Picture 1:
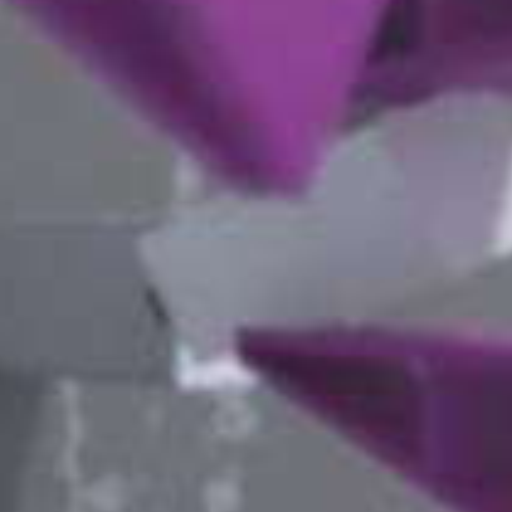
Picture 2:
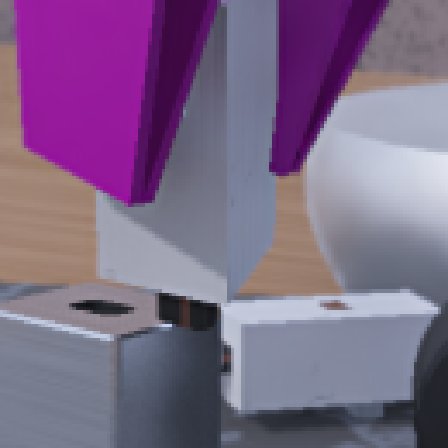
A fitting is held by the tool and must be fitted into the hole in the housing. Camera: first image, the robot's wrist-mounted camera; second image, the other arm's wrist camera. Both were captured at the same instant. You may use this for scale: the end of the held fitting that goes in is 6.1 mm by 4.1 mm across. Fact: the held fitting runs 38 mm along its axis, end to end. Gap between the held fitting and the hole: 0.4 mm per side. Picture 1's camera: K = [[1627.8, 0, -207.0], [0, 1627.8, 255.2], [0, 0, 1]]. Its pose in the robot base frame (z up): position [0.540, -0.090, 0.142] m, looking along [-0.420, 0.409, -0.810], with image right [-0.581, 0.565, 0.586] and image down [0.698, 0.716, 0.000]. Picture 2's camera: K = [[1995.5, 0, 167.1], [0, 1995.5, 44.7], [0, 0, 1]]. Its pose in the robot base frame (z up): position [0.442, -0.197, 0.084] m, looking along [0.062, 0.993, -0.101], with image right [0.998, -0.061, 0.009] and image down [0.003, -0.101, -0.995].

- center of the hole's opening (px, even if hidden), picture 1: (245,300)
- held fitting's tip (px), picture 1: (173,298)
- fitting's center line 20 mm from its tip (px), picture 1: (312,240)
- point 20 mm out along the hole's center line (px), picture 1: (424,305)
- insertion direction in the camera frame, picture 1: [-0.59, 0.00, 0.81]
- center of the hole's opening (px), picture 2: (102,307)
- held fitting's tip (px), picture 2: (188,317)
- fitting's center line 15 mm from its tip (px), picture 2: (187,186)
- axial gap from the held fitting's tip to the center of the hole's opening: 1.0 mm
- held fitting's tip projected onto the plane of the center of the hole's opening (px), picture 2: (188,326)
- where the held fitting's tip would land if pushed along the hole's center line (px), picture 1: (165,298)
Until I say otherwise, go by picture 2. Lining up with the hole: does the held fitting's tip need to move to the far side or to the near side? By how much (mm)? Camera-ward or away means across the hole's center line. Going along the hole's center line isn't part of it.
far side, 8.1 mm
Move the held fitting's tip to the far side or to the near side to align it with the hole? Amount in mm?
far side, 8.1 mm
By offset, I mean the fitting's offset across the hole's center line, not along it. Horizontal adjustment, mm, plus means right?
-8.7 mm
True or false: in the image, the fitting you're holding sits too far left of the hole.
False
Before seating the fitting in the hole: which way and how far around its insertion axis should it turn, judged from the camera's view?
clockwise 18°
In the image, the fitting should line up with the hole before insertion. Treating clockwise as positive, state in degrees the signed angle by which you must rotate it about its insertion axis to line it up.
+18°
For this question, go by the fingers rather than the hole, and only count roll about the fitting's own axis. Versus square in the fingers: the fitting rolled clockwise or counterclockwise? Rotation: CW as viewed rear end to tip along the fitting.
counterclockwise
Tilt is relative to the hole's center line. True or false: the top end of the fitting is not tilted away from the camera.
True
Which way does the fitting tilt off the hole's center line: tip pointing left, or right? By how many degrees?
right, 1°
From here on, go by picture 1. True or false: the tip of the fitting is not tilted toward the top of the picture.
True
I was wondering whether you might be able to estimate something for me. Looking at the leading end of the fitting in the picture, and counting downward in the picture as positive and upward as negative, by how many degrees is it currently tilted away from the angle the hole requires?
+15°
